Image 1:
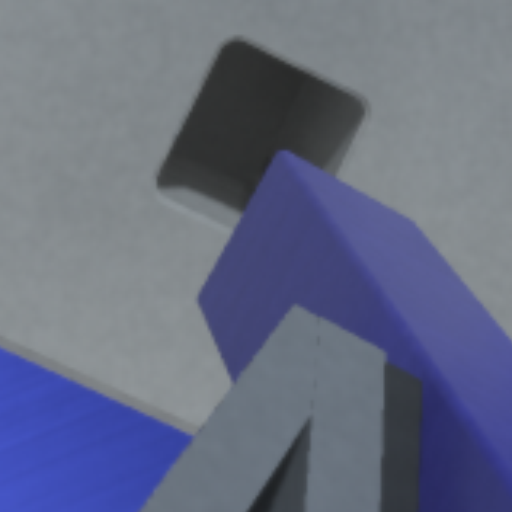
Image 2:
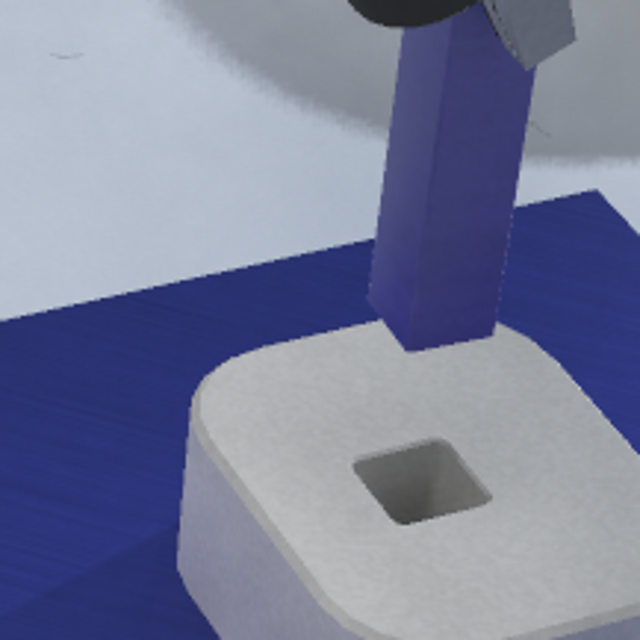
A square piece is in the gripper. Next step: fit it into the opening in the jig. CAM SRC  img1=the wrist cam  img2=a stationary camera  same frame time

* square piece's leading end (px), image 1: x=308, y=263
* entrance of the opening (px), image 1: x=262, y=147
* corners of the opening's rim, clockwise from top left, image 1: x=229, y=35, x=371, y=105, x=296, y=260, x=150, y=191
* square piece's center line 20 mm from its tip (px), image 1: x=392, y=399
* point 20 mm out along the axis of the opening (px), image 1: x=326, y=243
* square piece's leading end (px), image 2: x=430, y=316
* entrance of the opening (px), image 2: x=420, y=480
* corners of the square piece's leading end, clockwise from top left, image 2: x=365, y=297, x=453, y=280, x=495, y=336, x=406, y=353
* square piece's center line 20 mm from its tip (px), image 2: x=458, y=123
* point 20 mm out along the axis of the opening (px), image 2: x=446, y=301
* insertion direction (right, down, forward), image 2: [-0.06, 0.76, 0.65]
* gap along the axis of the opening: 18.7 mm
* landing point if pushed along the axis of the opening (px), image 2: x=406, y=484
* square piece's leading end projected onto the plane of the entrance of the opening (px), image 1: x=251, y=171

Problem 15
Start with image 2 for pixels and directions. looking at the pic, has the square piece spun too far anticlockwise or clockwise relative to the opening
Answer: clockwise

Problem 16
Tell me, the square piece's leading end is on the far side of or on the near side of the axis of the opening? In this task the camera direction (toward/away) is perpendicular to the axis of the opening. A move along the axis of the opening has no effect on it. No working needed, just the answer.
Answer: near side

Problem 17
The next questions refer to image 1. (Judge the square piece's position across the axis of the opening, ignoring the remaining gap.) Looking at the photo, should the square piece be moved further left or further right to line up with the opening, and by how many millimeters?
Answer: Further right, 0.7 mm

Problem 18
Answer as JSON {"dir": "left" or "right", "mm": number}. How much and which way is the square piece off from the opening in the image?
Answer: {"dir": "left", "mm": 0.7}
